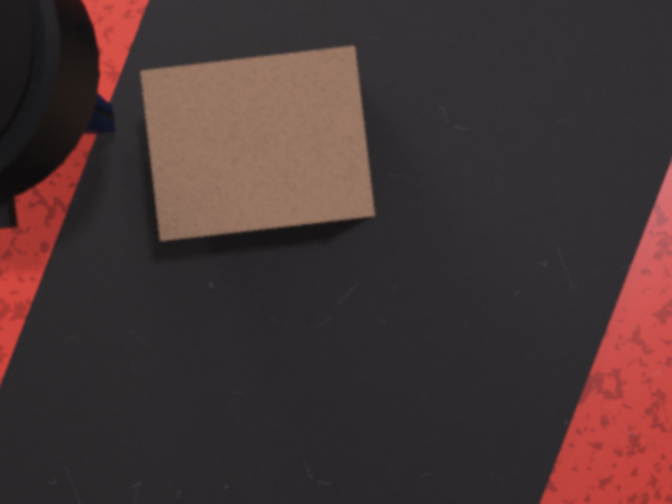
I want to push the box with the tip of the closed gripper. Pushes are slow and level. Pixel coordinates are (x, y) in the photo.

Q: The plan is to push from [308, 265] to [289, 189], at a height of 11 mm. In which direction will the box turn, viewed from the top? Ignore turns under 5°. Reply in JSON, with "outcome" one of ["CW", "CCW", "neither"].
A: {"outcome": "neither"}
